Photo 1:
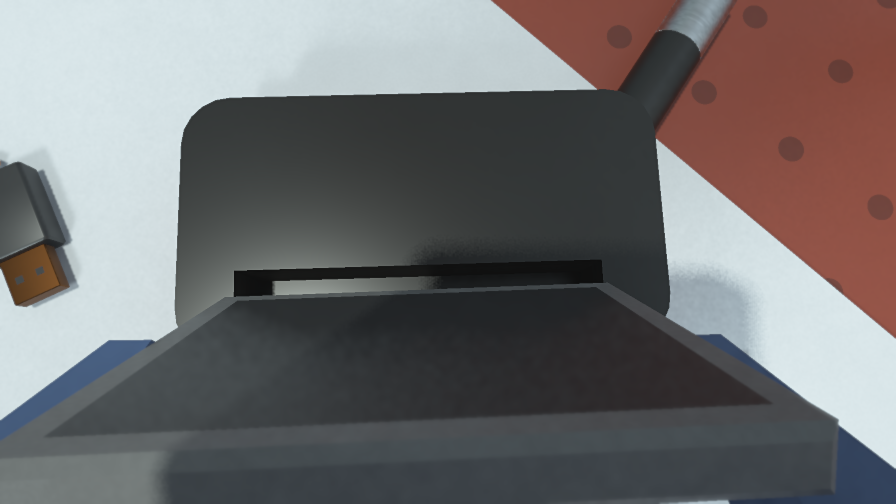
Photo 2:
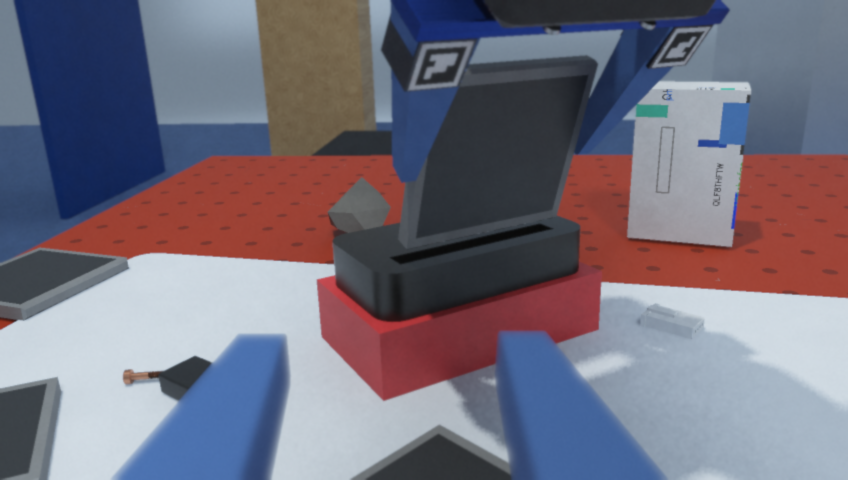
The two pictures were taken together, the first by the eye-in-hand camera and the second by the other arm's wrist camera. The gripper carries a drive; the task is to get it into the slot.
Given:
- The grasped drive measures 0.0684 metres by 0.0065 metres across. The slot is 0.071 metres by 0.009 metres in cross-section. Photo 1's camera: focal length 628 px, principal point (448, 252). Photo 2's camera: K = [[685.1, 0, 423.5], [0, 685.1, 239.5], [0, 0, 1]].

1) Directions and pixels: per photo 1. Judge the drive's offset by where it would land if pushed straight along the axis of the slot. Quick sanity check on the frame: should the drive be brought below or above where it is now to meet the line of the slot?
Above
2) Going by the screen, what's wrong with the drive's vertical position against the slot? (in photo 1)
It's low
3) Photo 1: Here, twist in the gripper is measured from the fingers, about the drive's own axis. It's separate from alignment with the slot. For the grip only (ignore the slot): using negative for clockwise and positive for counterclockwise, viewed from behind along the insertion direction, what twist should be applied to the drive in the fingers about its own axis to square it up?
-2°
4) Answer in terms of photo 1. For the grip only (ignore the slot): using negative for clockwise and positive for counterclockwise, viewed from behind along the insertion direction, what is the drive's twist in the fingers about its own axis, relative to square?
2°
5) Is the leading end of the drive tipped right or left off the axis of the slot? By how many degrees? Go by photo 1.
left, 1°
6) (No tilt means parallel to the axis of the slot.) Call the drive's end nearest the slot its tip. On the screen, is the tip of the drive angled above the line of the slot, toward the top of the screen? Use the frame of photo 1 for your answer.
Yes
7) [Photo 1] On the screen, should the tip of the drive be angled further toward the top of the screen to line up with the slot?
No
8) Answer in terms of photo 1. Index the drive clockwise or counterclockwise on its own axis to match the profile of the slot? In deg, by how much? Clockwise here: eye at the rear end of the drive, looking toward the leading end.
0°
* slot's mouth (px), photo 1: (420, 288)
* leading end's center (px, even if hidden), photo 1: (419, 306)
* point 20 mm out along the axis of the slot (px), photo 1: (417, 274)
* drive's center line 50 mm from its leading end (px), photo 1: (418, 409)
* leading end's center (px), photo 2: (480, 230)
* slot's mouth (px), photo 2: (475, 242)
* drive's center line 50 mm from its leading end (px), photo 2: (506, 107)
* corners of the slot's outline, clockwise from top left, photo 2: (388, 257), (540, 223), (554, 228), (400, 264)
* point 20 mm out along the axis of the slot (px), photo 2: (475, 192)
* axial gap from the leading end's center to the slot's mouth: 6 mm
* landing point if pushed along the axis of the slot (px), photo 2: (481, 245)
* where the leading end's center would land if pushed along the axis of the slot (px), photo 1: (420, 308)
